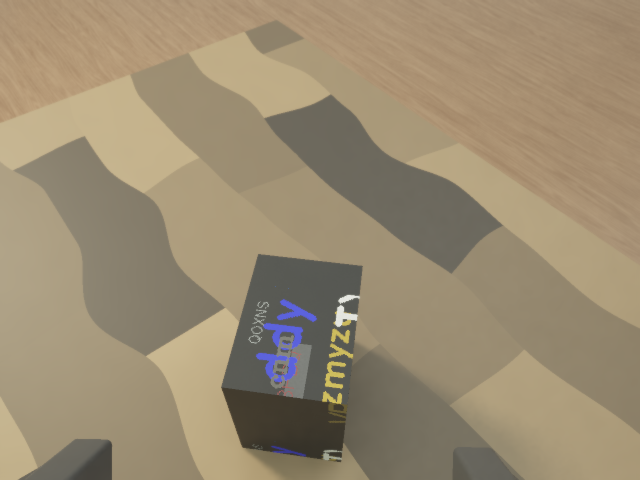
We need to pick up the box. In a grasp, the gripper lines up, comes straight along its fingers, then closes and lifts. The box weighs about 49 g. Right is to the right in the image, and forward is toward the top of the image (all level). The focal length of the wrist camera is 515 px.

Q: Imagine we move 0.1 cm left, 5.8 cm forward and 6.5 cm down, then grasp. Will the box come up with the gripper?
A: Yes

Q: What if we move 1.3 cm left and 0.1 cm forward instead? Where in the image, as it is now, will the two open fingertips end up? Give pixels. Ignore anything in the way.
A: (59, 461) and (397, 468)

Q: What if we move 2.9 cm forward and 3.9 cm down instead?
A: (168, 410) and (415, 415)
